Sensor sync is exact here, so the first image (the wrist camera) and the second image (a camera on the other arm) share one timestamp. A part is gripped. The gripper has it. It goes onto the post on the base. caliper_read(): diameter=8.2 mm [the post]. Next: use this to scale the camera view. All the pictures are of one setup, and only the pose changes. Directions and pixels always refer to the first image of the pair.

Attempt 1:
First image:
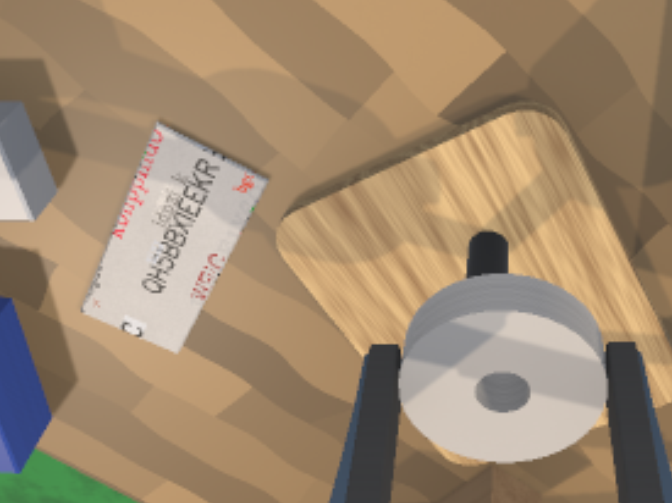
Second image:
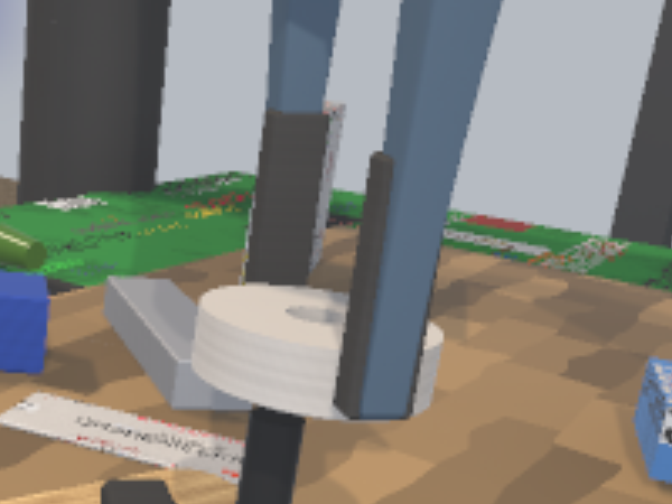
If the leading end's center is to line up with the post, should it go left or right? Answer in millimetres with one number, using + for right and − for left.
-4

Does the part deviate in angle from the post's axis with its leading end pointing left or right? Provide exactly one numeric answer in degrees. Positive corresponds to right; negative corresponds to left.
0

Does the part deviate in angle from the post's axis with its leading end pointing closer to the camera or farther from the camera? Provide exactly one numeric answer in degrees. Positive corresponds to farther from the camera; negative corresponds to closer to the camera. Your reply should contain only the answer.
0

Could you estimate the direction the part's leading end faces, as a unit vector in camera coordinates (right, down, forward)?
[0.02, -0.66, 0.75]

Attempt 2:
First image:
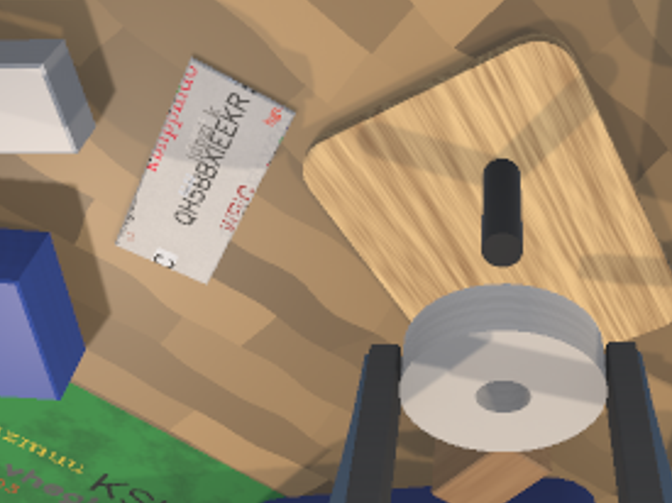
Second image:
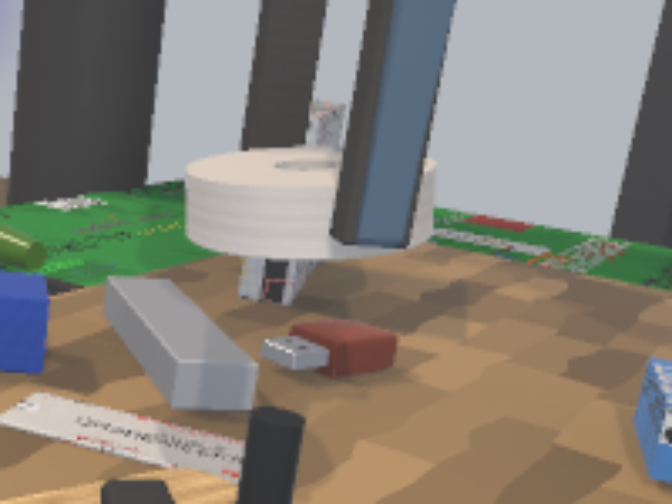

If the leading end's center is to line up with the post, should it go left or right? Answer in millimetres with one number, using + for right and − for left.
0

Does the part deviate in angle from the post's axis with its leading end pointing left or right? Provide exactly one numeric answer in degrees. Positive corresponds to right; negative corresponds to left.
0

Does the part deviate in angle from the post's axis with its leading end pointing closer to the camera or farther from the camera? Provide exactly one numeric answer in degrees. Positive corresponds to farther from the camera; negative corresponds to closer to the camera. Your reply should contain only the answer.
-8

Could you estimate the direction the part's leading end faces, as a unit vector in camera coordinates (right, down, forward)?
[0.00, -0.78, 0.62]
